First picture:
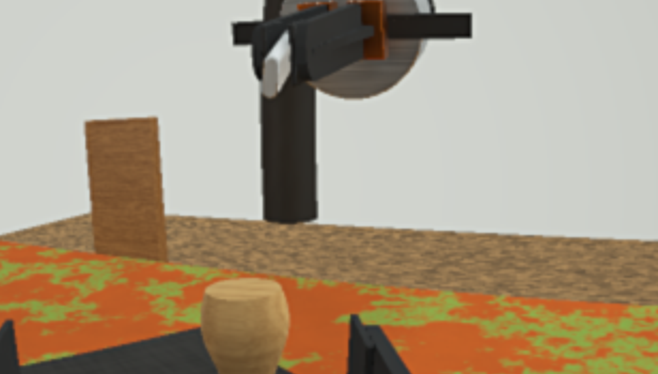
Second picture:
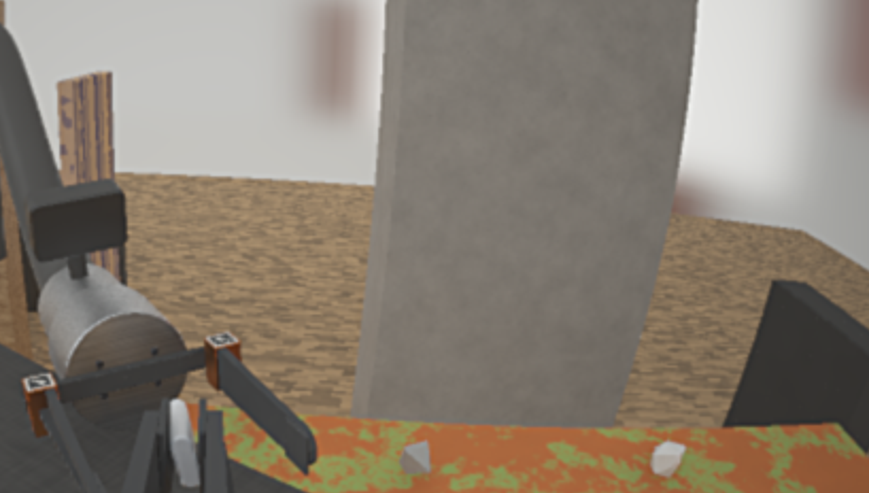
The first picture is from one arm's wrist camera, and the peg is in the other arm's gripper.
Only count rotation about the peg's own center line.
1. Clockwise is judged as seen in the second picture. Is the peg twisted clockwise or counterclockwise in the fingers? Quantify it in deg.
counterclockwise, 13°
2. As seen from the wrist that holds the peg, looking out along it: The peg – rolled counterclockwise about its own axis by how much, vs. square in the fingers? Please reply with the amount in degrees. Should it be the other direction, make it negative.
+13
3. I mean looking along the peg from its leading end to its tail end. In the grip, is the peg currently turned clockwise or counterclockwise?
clockwise
